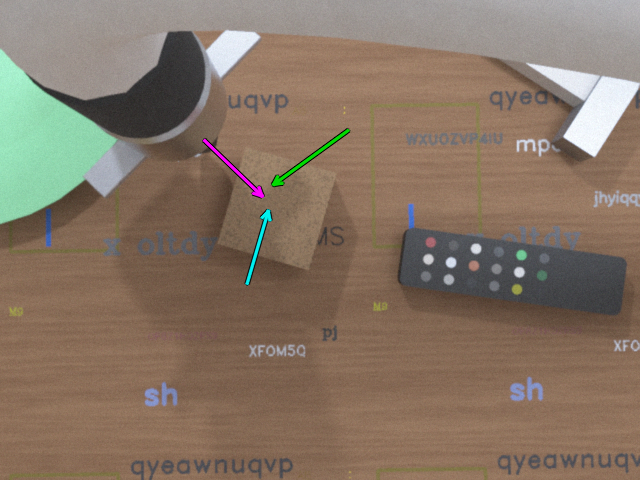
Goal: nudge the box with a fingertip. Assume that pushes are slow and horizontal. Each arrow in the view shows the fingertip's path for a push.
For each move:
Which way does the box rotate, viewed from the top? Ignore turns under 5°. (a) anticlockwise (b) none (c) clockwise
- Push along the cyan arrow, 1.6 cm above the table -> c
